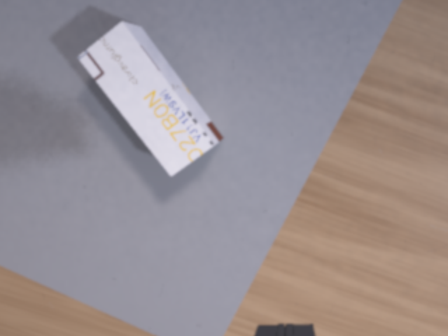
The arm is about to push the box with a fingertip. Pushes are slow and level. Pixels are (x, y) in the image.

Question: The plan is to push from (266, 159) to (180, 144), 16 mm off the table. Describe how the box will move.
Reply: It slides, and turns clockwise by about 20° (seen from above).

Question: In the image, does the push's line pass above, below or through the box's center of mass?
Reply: Below it

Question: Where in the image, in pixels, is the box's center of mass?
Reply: (155, 100)

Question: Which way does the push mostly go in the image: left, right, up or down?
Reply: left
